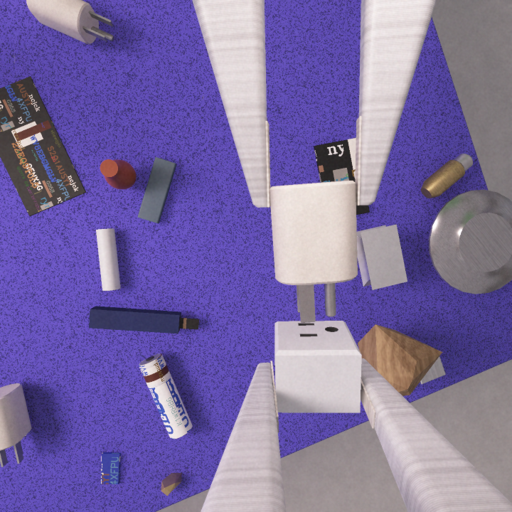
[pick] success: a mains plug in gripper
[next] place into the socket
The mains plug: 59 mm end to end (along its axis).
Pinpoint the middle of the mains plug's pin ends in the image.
[317, 316]
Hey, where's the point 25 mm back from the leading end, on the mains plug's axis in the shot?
[315, 261]
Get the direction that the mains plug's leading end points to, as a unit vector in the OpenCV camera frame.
[0.07, 0.98, 0.19]
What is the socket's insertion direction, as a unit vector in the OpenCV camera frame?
[0.03, 0.98, 0.20]
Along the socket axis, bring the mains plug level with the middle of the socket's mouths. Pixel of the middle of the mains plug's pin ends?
[317, 331]
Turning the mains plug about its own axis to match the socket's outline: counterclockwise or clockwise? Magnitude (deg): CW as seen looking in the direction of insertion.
clockwise, 2 deg
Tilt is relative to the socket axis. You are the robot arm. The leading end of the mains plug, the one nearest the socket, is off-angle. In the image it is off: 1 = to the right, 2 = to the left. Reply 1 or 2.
1
